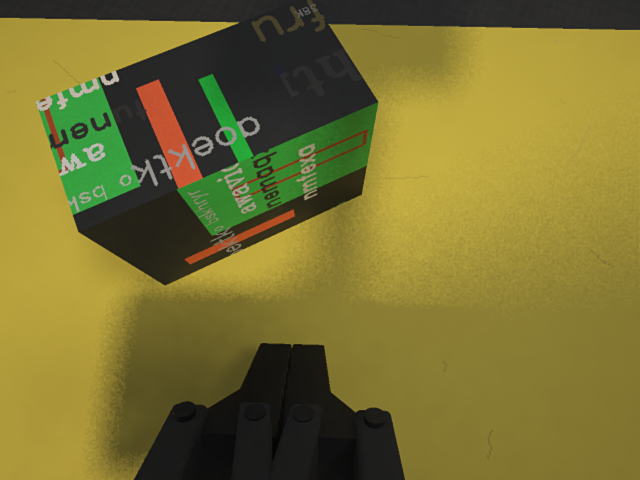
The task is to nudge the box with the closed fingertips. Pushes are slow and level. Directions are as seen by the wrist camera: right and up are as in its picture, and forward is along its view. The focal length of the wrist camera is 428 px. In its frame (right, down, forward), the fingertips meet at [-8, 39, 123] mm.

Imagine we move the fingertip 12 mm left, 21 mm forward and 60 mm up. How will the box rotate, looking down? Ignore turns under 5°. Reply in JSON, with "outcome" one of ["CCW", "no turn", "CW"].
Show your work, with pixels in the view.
The push goes from [292, 377] to [261, 178].
In the view, it goes mostly up.
The center of mass is at [229, 156]. Projected to the push's height, it's at [237, 176].
The push's line passes right of the center of mass.
Pushing up, right of the center of mass, turns it counterclockwise.
Answer: {"outcome": "CCW"}
